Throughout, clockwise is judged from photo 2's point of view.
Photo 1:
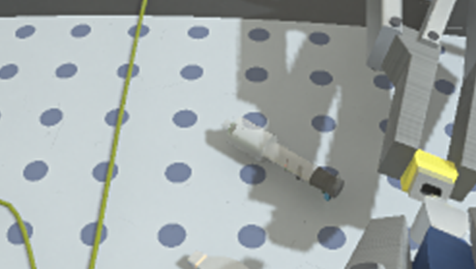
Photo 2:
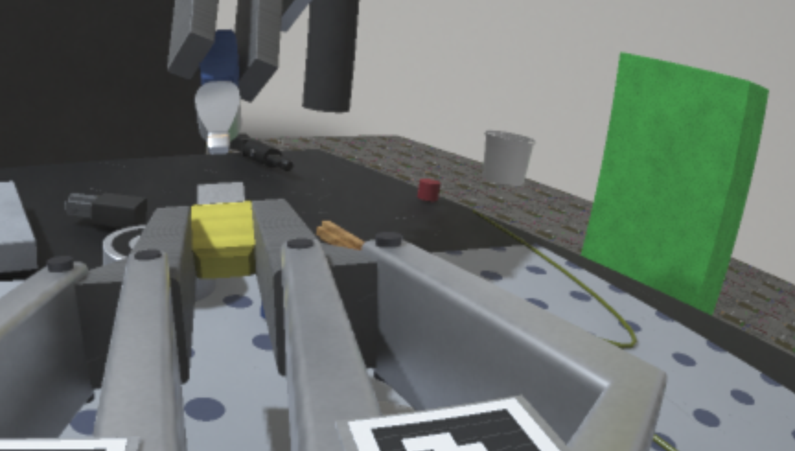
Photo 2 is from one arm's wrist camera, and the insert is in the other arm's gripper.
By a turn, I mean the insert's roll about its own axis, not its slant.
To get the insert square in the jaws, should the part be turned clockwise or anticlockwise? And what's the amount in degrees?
31° clockwise
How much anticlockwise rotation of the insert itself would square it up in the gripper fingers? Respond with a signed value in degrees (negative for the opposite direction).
-31
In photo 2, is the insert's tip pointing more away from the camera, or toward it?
toward
